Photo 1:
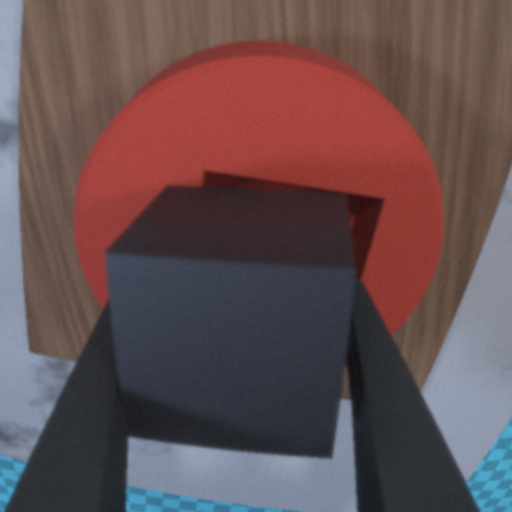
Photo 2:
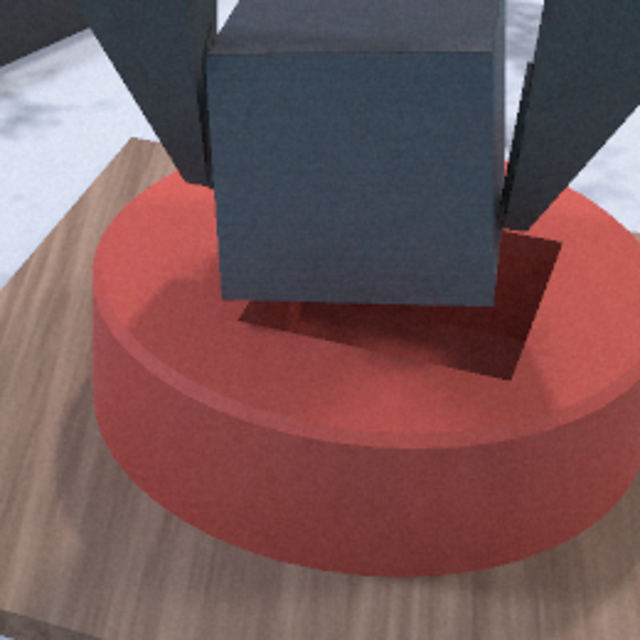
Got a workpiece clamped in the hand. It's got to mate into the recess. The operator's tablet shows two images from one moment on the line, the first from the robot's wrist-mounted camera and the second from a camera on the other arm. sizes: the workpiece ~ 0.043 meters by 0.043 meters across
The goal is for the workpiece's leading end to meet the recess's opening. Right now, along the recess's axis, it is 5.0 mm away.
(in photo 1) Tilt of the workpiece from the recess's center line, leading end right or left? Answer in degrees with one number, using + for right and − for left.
6
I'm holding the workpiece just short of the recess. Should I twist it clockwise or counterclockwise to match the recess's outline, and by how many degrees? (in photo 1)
Clockwise, 9 degrees.
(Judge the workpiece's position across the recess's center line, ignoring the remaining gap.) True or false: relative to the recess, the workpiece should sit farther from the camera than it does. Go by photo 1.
True
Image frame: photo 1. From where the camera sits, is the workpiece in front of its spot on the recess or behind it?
in front
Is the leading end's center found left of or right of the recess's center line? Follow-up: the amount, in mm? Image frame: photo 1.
6.6 mm left
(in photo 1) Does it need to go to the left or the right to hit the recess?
right
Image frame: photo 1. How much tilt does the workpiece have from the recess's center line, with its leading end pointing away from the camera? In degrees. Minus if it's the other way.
7
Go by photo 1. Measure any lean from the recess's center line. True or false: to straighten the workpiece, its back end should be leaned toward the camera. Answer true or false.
false
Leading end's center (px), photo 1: [253, 271]
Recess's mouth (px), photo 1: [279, 263]
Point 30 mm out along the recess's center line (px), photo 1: [283, 336]
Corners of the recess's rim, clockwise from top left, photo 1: [203, 169], [385, 198], [341, 340], [184, 319]
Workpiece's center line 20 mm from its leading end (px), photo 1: [242, 310]
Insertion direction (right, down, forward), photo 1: [0.03, -0.43, 0.90]
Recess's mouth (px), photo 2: [405, 280]
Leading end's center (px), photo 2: [369, 248]
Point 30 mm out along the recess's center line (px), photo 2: [421, 123]
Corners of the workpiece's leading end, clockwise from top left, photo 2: [264, 198], [504, 201], [492, 307], [221, 300]
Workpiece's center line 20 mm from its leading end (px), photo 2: [366, 138]
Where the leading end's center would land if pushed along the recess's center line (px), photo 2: [367, 273]
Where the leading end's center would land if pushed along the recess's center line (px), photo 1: [253, 261]
